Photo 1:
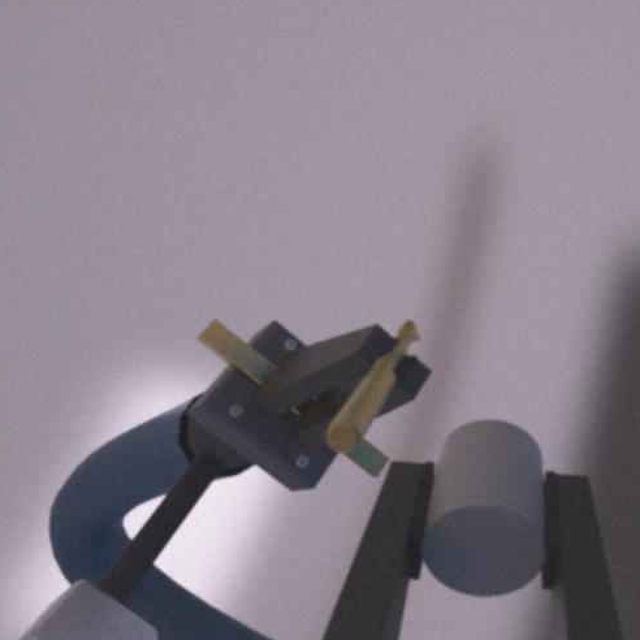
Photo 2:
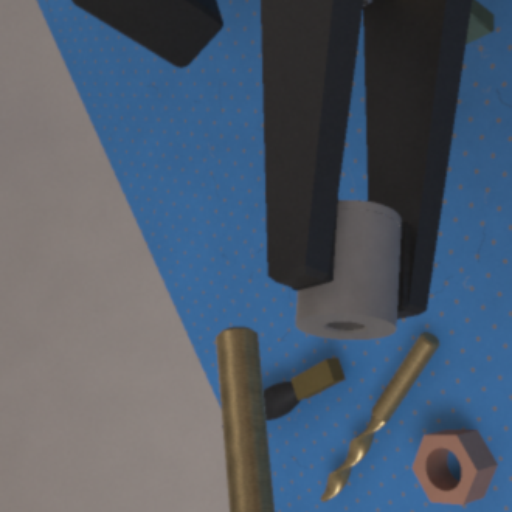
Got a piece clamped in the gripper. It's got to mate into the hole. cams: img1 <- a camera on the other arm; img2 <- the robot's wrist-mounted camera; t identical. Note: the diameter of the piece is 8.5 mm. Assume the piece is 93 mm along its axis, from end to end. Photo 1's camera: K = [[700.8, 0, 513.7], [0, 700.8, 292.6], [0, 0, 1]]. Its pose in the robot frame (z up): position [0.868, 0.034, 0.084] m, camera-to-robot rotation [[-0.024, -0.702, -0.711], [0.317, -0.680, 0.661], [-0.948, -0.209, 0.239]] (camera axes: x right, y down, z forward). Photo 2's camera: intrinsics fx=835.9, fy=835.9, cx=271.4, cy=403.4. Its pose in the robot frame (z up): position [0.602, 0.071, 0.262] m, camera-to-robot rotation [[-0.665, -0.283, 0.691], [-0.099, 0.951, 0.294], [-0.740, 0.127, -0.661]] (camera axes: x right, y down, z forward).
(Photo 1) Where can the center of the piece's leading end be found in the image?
(342,439)

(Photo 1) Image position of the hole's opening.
(490,462)

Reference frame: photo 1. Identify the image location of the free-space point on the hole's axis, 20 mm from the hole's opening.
(494,411)

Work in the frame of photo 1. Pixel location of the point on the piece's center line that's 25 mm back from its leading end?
(367,399)

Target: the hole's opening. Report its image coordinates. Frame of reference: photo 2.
(345,327)

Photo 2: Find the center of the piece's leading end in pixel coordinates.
(236,333)

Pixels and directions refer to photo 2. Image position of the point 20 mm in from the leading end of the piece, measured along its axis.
(245,429)

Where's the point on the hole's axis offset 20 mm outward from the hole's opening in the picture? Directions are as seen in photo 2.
(340,412)

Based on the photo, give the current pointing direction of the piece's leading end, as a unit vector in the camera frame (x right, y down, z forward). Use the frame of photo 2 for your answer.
[-0.09, -0.95, 0.29]

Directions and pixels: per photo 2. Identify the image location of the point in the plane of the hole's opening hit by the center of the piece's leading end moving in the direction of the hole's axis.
(240,285)

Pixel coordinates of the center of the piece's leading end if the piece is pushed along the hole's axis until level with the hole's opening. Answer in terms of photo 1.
(331,466)

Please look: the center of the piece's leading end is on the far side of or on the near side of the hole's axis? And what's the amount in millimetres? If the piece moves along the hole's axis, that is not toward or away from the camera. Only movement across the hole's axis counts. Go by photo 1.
far side, 10.4 mm

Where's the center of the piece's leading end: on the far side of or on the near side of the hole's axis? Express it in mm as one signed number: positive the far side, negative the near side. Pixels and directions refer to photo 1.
10.4

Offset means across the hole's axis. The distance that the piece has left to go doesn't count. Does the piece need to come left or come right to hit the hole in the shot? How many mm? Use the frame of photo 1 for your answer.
Right, 34.4 mm

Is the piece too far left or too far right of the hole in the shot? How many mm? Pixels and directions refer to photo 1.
Left, 34.4 mm

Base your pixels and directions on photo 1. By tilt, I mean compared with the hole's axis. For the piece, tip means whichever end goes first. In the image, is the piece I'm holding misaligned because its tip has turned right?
No

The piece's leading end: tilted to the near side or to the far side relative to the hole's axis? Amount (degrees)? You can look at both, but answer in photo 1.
near side, 11.4°

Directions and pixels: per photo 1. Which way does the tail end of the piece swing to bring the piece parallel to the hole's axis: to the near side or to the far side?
near side

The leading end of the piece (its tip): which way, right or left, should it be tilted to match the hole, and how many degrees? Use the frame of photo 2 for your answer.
Right, 9.4°
